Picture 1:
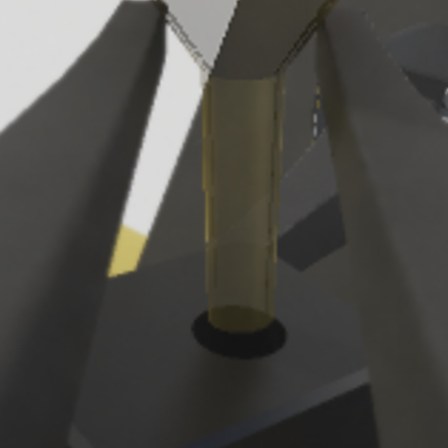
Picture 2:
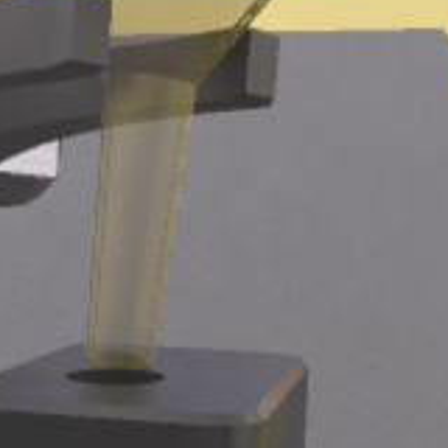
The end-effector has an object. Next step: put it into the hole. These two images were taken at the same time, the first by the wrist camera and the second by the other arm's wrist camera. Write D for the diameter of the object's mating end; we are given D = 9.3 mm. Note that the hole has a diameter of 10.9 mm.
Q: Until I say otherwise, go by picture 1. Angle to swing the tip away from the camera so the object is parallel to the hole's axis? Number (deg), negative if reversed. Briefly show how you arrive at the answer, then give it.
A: If it were straight, the object would be seen about 60° from end-on
It's seen about 62° from end-on
Its tail end leans 62 - 60 = 2° farther from the camera, so its tip points closer to the camera
Answer: 2
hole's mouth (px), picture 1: (239, 331)
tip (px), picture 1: (240, 316)
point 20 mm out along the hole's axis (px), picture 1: (258, 167)
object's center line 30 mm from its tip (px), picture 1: (243, 61)
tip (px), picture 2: (118, 363)
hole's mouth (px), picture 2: (115, 376)
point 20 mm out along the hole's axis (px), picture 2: (117, 186)
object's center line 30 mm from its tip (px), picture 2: (152, 72)
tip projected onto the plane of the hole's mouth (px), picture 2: (118, 376)
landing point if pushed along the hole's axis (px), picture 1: (239, 328)
